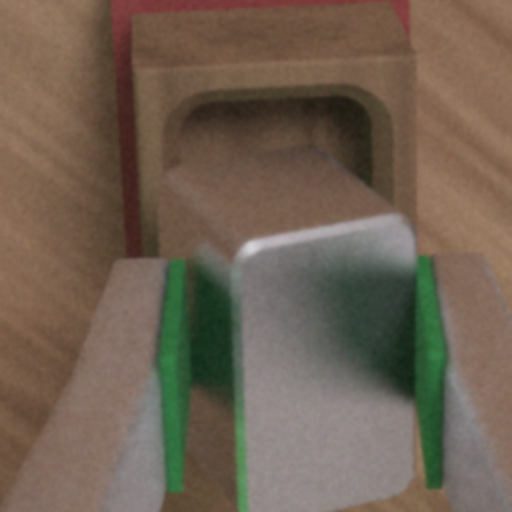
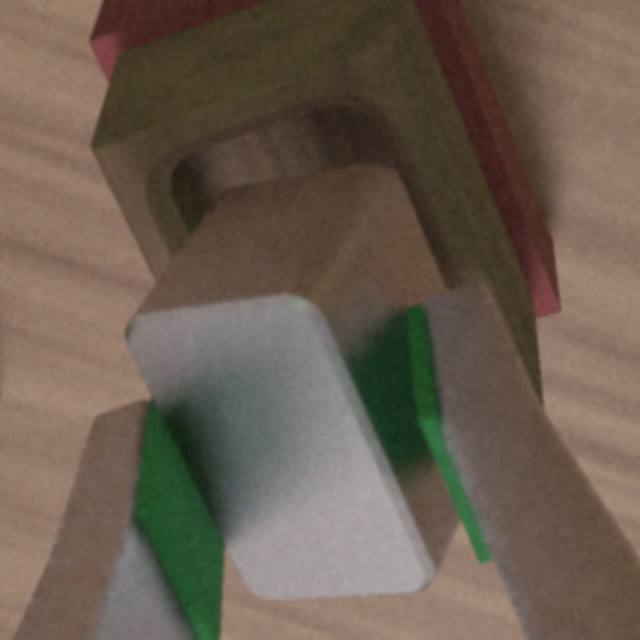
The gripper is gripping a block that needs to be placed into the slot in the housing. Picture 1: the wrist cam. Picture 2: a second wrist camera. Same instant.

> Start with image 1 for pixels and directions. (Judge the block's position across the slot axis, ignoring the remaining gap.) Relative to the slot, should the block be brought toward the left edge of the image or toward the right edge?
It should be brought toward the right edge.
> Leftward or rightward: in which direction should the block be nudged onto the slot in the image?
Rightward
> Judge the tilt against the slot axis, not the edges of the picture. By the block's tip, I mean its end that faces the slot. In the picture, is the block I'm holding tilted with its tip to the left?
Yes
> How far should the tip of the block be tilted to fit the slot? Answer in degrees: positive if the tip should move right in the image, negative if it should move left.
+18°
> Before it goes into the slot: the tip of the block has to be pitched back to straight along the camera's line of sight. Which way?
Away from the lens
